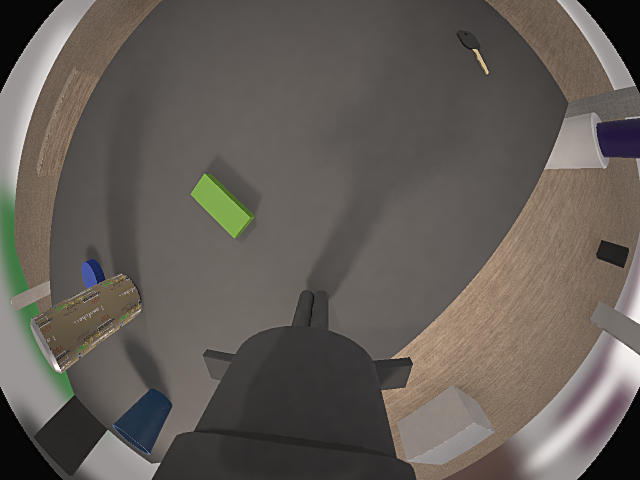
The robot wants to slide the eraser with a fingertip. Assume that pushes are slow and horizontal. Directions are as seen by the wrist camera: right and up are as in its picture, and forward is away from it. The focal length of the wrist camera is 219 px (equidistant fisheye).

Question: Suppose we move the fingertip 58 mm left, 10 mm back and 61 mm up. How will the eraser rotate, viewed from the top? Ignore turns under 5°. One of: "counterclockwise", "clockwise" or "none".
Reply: none

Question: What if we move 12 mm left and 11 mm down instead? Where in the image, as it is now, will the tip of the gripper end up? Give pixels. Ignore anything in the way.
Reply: [299, 314]

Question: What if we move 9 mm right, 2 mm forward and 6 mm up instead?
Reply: [325, 293]
